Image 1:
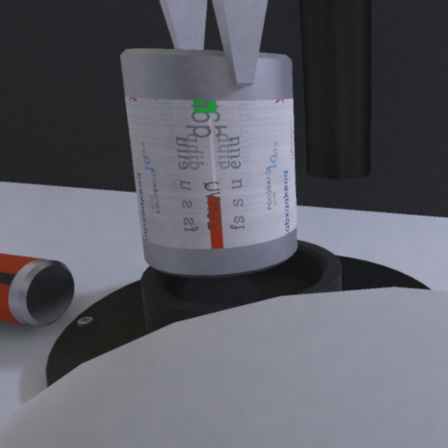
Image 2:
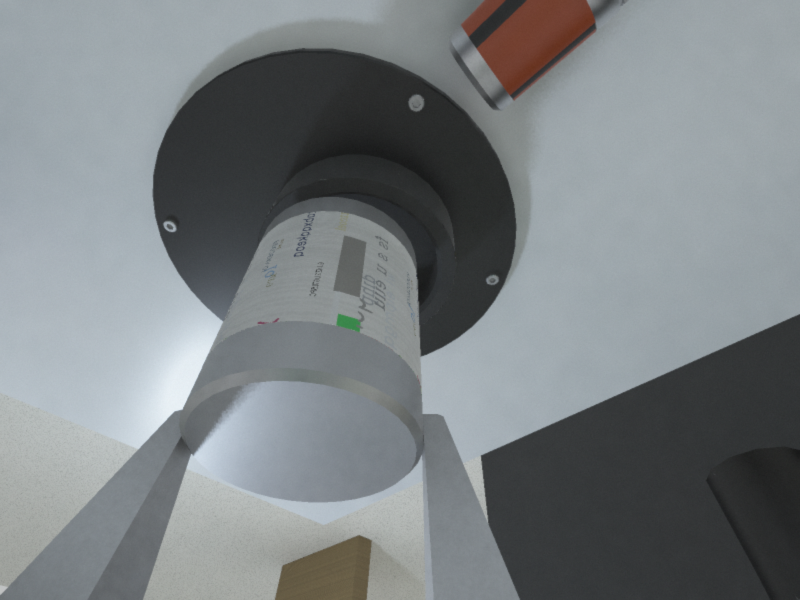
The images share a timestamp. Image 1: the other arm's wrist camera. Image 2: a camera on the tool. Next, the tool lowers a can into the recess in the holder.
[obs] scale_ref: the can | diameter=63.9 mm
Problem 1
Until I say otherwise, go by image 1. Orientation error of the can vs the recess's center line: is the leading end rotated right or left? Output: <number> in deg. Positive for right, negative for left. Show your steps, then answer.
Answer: Leading end at (224, 253)
50 mm back along its center line: (216, 139)
If it were straight, that would be at (216, 140)
The difference has a component of 0.1 px left
At about 2.55 px/mm, that's 0.1 / 2.55 = 0.0 mm
Its rear end leans asin(0.0 / 50) = 0° that way
So: 0

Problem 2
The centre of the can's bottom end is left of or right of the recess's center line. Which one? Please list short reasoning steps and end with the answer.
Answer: Leading end at (224, 253), recess at (245, 267)
Gap along the axis ≈ 11.1 mm
Pushed straight in, it lands at (225, 276)
Its miss has a component of 20.3 px left
Scale that way ≈ 2.28 px/mm
Offset = 20.3 / 2.28 = 8.9 mm
So: Left

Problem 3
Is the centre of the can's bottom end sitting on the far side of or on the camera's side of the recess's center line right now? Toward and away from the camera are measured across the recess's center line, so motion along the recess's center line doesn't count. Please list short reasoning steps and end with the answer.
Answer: Image 1: leading end at (224, 253), recess at (245, 267)
Image 2: leading end at (339, 264), recess at (356, 270)
Let g be the gap along the axis, d the offset away from image 1's camera, and s the offset to the right in image 1
s ≈ -8.9 mm
In image 1 it looks 7.1 mm out along the axis: 0.93 g + 0.38 d + 0.01 s = 7.1
In image 2 it looks -7.5 mm across the axis (right is positive): 1.0 d - 0.08 s = -7.5
Solving: g = 11.1 mm, d = -8.2 mm
So: Camera's side

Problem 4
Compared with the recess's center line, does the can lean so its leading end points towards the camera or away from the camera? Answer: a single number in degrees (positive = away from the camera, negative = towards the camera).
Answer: -2
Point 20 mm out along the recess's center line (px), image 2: (351, 299)
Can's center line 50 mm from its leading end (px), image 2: (322, 355)
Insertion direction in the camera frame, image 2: [0.04, -0.64, 0.76]
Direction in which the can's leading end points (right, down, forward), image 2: [0.01, -0.65, 0.76]
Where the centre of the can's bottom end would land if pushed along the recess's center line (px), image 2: (343, 250)

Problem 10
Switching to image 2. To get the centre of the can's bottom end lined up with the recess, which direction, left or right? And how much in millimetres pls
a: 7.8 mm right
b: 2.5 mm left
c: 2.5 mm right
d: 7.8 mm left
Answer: a
